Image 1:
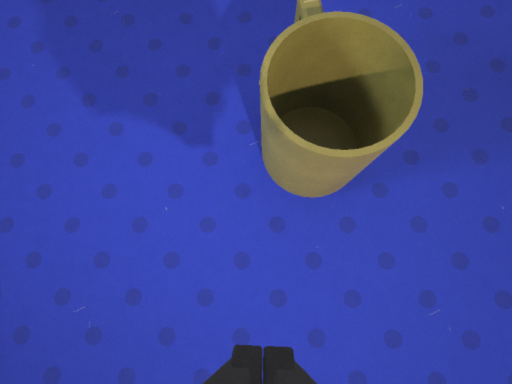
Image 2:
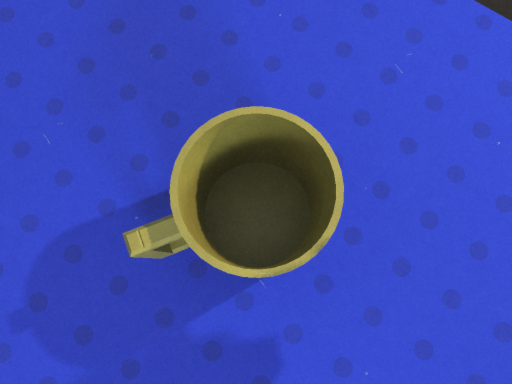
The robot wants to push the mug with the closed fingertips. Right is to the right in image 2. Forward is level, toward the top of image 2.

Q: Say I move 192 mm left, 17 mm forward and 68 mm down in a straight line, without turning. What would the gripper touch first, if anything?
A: The mug
